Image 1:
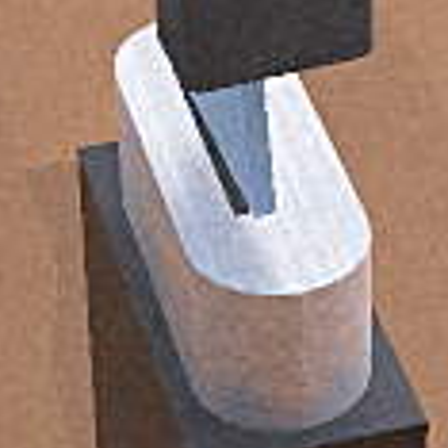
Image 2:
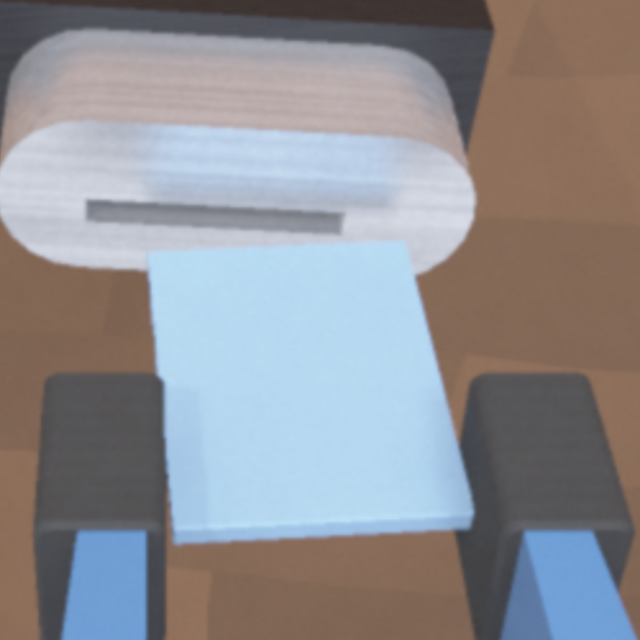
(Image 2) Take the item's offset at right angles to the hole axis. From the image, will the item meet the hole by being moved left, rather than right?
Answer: Yes

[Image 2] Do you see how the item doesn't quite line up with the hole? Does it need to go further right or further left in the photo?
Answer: It needs to go further left.

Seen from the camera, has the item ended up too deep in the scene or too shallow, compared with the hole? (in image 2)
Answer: Too deep

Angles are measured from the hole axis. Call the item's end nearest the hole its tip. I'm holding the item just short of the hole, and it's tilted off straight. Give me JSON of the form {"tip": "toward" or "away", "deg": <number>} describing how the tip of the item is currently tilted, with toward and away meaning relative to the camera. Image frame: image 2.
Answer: {"tip": "toward", "deg": 5}

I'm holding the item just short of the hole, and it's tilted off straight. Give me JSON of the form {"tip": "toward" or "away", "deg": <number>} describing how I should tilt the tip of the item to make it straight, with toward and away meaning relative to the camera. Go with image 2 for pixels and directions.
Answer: {"tip": "away", "deg": 5}

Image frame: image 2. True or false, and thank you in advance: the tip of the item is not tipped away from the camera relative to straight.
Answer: True

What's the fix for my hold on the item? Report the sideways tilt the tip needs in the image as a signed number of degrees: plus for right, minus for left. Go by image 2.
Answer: 3°

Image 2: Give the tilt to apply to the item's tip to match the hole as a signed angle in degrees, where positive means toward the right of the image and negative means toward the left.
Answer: +3°

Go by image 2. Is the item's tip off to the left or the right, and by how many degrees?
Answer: The left, 3°

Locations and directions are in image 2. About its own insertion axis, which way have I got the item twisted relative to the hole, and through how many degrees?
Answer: Counterclockwise, through 4 degrees.

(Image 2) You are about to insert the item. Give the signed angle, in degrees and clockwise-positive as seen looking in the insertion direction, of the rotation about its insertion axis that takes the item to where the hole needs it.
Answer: +4°

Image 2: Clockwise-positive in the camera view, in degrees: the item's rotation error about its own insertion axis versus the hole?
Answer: -4°
